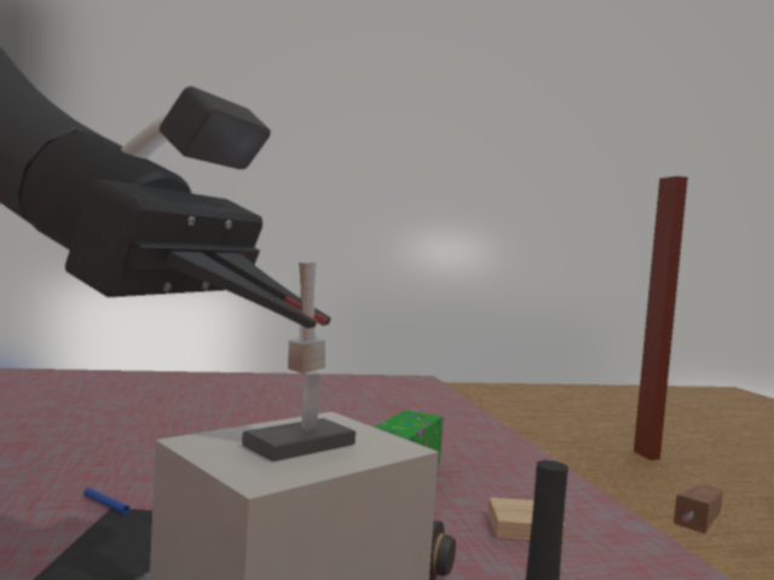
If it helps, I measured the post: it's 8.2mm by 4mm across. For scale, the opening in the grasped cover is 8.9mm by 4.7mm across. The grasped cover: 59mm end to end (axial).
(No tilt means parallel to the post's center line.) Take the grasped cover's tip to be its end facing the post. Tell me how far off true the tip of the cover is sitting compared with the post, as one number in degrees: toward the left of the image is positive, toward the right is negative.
-2.8°
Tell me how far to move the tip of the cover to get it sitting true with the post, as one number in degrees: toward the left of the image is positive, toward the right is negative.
2.8°
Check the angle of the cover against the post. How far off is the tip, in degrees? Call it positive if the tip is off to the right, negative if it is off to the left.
+2.8°
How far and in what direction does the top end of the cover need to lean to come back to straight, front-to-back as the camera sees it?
4.3° away from the camera
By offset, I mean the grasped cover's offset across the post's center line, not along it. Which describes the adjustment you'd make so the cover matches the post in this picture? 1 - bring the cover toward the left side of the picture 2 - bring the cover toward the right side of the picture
2
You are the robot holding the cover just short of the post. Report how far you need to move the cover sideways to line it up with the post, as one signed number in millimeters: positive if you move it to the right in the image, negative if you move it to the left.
+3.3 mm
